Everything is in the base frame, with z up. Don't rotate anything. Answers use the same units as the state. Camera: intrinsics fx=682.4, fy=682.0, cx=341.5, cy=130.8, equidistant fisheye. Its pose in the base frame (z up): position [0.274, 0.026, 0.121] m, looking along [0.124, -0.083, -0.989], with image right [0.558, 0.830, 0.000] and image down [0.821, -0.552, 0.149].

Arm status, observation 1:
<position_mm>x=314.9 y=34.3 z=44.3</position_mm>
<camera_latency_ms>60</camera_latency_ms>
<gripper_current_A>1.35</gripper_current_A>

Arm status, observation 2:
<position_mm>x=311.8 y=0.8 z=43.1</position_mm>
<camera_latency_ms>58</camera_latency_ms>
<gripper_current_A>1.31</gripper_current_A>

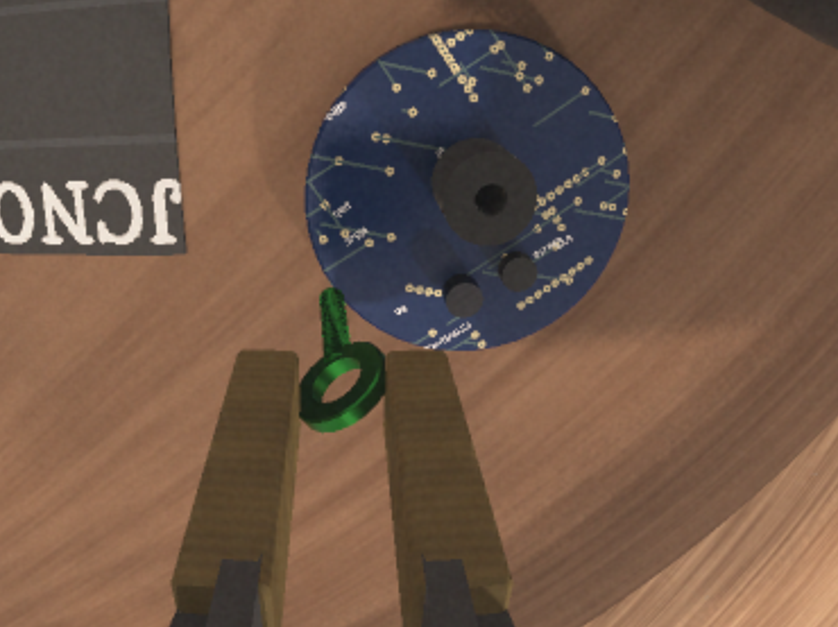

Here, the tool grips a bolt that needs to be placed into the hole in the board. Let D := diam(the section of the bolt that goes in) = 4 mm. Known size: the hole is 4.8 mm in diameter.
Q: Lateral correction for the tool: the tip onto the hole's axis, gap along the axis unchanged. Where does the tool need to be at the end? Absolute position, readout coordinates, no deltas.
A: x=312.5 y=29.9 z=43.1
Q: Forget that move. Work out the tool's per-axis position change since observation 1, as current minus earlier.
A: x=-3.1 y=-33.5 z=-1.2
